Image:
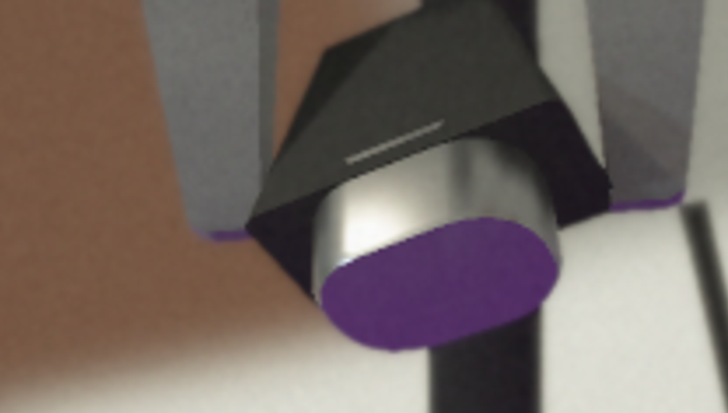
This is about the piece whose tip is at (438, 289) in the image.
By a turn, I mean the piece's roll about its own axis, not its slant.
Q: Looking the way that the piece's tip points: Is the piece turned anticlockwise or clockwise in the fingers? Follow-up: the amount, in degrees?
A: clockwise, 19°

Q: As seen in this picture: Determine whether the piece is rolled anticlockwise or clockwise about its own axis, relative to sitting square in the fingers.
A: anticlockwise
